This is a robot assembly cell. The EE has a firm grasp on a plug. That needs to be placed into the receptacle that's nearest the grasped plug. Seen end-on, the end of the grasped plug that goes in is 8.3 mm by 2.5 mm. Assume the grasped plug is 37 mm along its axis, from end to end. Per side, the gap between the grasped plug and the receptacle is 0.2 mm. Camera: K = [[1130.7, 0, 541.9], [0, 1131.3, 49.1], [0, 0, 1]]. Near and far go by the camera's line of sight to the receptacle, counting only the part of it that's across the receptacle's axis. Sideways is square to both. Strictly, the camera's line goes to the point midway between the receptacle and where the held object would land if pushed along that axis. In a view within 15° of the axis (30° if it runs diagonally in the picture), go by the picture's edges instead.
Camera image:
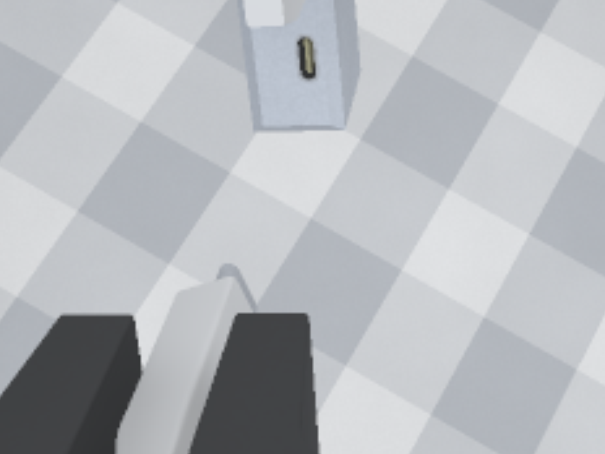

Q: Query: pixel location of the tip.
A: [238, 288]
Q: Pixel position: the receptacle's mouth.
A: [306, 58]
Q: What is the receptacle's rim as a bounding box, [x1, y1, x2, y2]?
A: [297, 37, 316, 79]
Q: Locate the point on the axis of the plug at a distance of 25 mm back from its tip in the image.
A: [190, 426]
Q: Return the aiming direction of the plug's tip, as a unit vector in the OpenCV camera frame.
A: [-0.04, -0.40, 0.92]
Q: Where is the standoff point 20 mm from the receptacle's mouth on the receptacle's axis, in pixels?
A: [288, 106]
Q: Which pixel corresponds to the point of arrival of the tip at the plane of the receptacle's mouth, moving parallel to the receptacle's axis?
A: [318, 63]
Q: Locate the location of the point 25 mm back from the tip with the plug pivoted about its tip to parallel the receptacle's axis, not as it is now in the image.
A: [190, 426]
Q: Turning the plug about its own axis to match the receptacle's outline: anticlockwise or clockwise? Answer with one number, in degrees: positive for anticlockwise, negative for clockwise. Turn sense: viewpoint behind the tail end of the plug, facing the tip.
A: -17
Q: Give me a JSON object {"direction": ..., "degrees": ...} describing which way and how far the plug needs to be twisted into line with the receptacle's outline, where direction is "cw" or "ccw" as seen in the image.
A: {"direction": "cw", "degrees": 17}
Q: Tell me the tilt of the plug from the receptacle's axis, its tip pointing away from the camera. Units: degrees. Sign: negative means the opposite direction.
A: 0
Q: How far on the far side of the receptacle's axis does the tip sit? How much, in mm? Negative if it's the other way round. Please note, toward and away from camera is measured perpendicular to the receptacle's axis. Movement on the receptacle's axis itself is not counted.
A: 0.3
